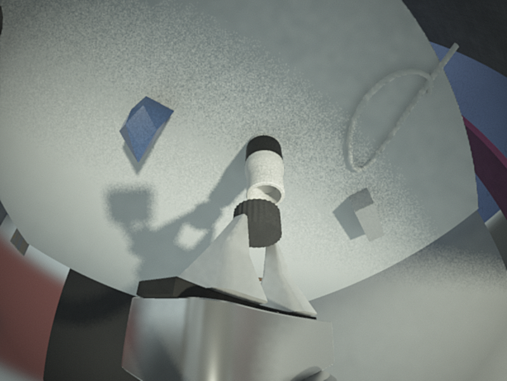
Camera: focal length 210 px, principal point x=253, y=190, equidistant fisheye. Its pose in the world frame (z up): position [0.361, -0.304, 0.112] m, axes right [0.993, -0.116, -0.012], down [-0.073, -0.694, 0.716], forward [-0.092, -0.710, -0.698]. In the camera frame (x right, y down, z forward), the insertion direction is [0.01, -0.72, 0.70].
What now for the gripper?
Shift the held cap 5.9 mm right and 5.4 mm towards the camera. Then slide it straight on.
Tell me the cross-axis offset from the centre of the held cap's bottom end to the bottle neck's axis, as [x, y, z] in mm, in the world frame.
[6.3, 4.9, 0.0]
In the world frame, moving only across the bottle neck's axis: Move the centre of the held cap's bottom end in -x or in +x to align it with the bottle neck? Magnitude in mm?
6.3 mm +x
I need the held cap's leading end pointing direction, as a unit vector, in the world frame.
[0.00, 0.00, -1.00]
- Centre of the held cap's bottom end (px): x=256, y=213
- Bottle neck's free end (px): x=265, y=196
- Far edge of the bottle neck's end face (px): x=265, y=208
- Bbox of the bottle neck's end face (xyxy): [247, 183, 284, 208]
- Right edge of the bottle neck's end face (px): x=284, y=196
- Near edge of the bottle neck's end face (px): x=265, y=183
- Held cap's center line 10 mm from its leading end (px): x=256, y=226
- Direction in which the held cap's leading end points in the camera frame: [0.01, -0.71, 0.70]
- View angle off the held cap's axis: 52°
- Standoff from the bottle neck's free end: 10.2 mm
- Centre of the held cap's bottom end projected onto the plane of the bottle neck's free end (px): x=256, y=202
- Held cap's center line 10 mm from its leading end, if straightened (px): x=256, y=226
